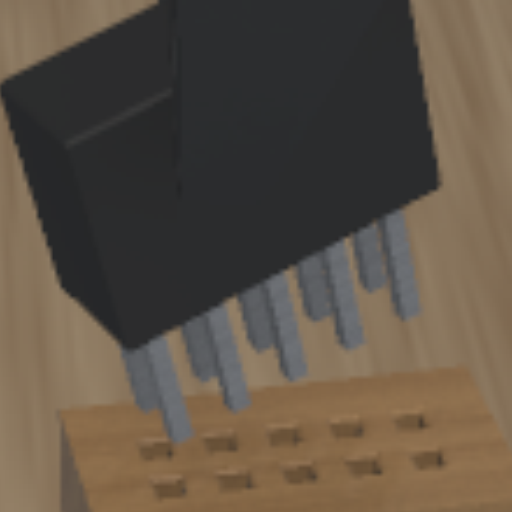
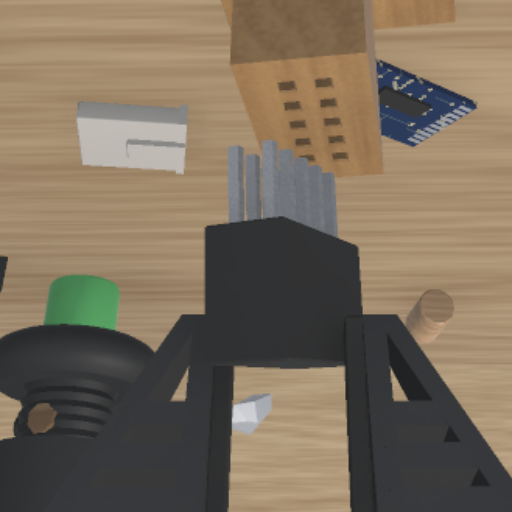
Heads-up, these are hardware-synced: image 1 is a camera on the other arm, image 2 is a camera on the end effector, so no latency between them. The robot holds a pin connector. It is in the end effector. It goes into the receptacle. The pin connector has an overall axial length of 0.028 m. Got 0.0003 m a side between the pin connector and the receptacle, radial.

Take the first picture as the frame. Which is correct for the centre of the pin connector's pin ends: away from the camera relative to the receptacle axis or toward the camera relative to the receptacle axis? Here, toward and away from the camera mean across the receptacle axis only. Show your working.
The first picture: leading end at (278, 359), receptacle at (292, 452)
The second picture: leading end at (284, 161), receptacle at (314, 124)
Let g be the gap along the axis, d the offset away from the first picture's camera, and s the offset to the right in the first picture
s ≈ -1.5 mm
In the first picture it looks 6.9 mm out along the axis: 0.82 g + 0.57 d = 6.9
In the second picture it looks -4.3 mm across the axis (right is positive): -0.99 d + 0.15 s = -4.3
Solving: g = 5.6 mm, d = 4.1 mm
Final answer: away
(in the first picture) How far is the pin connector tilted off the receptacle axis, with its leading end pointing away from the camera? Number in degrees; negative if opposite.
+4
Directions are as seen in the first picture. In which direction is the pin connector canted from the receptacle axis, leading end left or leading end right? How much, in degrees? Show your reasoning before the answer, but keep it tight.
Leading end at (278, 359)
10 mm back along its center line: (251, 247)
If it were straight, that would be at (284, 240)
The difference has a component of 32.7 px left
At about 13.63 px/mm, that's 32.7 / 13.63 = 2.4 mm
Its tail end leans asin(2.4 / 10) = 14° that way, so its leading end points right
Final answer: right, 14°
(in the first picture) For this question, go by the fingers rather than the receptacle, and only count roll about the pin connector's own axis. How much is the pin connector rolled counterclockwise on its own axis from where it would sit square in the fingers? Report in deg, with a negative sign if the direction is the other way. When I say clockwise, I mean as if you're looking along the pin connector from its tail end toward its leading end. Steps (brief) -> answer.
Across its leading end, its midline runs from (156, 424) to (398, 294)
Square in the fingers, that would run from (140, 391) to (419, 325)
So it's rolled about 25° counterclockwise
Final answer: +25
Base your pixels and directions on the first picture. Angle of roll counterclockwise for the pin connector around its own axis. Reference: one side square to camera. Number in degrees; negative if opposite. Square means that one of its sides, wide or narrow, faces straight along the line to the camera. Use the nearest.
+22
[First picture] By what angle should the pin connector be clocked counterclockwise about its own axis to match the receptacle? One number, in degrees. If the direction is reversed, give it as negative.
-16
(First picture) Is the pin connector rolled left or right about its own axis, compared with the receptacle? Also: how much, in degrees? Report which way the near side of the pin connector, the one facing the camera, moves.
right, 16°
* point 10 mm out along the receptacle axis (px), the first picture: (299, 338)
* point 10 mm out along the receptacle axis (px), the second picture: (315, 186)
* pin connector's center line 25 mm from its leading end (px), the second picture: (290, 344)
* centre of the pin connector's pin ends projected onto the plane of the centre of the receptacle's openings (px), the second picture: (284, 128)
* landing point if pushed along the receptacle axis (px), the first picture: (275, 420)
